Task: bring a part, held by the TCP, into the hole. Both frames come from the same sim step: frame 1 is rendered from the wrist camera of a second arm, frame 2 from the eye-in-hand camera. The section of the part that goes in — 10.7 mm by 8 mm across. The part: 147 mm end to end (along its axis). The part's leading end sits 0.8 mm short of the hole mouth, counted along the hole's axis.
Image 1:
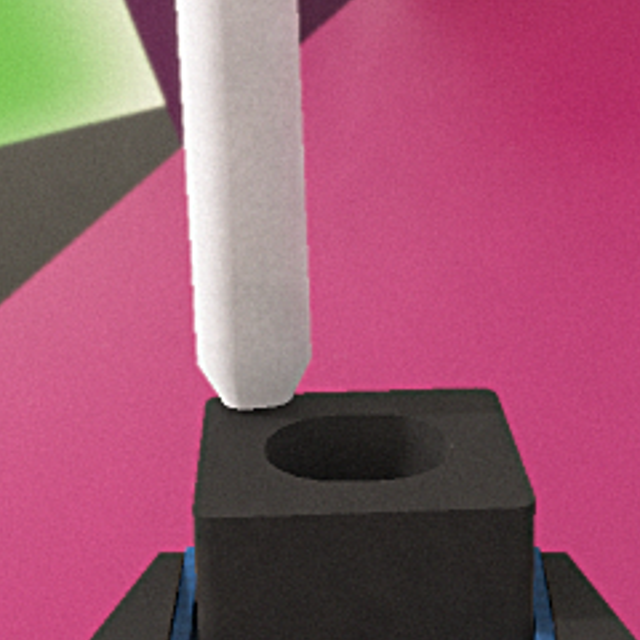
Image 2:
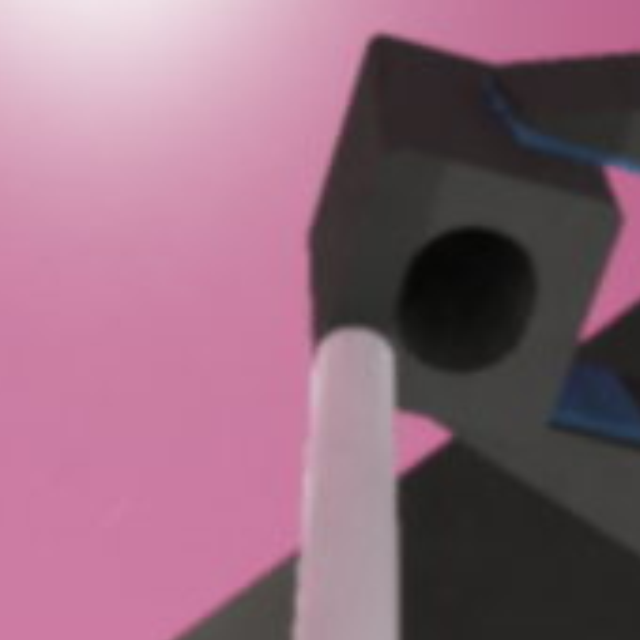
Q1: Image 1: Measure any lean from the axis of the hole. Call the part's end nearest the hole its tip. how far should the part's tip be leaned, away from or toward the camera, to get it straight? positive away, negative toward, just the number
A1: +3°

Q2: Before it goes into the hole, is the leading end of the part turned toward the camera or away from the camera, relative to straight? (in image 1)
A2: toward

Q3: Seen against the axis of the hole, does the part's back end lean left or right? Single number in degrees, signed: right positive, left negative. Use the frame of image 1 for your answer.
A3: -1

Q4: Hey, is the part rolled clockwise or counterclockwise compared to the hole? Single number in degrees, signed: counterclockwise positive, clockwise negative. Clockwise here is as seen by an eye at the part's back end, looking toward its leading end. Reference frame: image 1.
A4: +8

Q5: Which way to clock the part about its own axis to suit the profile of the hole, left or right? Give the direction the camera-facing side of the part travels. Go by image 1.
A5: left

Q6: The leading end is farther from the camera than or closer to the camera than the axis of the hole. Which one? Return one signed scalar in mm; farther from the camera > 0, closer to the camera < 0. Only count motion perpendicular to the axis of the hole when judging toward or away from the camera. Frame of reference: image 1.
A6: +9.4

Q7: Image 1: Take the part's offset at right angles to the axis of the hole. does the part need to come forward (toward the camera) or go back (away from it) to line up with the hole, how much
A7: forward, 9.4 mm
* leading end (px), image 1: (257, 399)
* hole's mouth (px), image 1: (357, 446)
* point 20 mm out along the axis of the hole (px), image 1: (354, 230)
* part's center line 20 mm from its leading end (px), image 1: (247, 193)
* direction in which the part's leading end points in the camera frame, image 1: [0.03, 0.98, 0.22]
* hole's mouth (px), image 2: (466, 301)
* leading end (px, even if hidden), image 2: (352, 358)
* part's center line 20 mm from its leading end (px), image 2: (350, 451)
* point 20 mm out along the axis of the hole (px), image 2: (484, 388)
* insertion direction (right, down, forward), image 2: [-0.01, -0.45, 0.89]
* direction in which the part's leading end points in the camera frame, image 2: [0.04, -0.46, 0.89]
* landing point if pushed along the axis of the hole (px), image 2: (352, 354)
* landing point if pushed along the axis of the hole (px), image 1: (257, 407)
